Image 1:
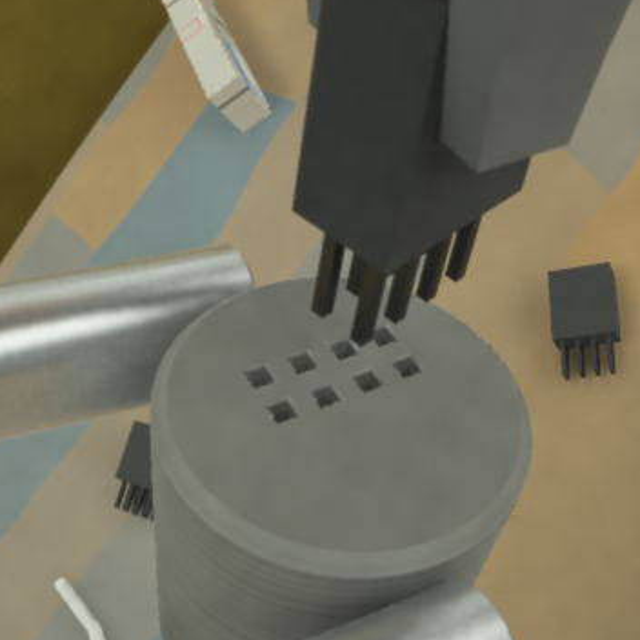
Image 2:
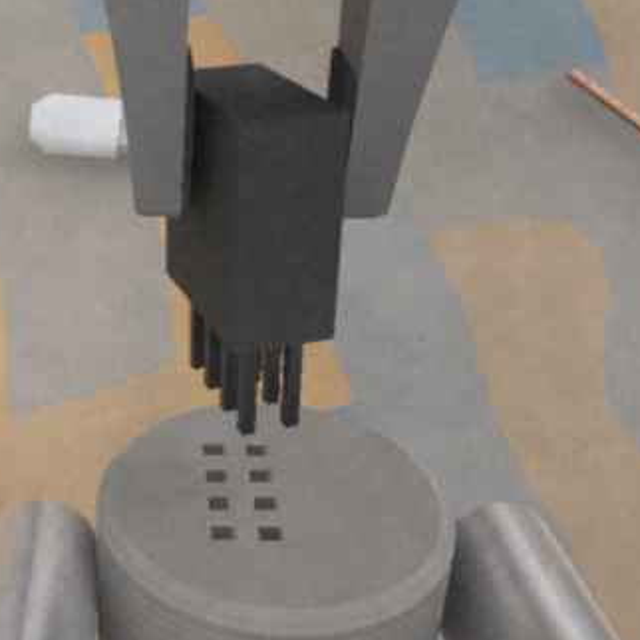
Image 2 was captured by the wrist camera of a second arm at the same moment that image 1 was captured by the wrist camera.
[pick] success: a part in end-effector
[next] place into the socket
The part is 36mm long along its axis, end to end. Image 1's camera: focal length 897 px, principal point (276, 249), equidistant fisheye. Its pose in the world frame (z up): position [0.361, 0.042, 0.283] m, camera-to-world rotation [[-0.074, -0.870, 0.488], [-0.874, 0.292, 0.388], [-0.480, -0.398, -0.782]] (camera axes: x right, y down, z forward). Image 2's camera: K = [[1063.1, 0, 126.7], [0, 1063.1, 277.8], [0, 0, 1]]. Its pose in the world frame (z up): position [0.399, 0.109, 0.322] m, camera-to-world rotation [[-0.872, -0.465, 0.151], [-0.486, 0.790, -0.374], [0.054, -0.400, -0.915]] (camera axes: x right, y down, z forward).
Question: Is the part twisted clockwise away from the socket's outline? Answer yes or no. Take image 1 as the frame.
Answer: No
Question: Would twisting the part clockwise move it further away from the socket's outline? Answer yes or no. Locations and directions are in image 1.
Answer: No
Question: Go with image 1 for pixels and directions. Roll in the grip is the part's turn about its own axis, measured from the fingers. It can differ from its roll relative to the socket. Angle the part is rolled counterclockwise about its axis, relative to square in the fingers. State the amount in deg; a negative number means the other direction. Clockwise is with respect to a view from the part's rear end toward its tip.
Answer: 17
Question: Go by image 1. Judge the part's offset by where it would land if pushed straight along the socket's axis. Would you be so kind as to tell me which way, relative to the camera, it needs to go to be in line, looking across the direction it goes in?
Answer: Toward the camera
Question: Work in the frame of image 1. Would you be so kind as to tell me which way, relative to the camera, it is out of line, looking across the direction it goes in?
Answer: Away from the camera
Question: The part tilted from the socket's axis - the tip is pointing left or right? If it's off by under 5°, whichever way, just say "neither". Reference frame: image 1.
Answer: neither
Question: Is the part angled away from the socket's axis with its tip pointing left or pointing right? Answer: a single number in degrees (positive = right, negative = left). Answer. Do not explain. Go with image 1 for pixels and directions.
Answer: -1
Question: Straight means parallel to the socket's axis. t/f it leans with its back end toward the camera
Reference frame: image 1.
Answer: false
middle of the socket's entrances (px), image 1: (335, 370)
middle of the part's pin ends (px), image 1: (391, 293)
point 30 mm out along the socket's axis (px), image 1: (379, 129)
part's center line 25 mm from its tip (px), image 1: (443, 71)
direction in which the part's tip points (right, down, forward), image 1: [-0.11, 0.78, 0.61]
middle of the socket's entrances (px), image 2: (239, 487)
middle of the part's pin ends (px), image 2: (241, 393)
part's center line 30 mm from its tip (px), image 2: (249, 142)
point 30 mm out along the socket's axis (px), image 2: (254, 250)
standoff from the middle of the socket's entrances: 9.5 mm
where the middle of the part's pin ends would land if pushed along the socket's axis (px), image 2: (236, 460)
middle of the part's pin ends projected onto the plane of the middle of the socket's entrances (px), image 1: (376, 357)
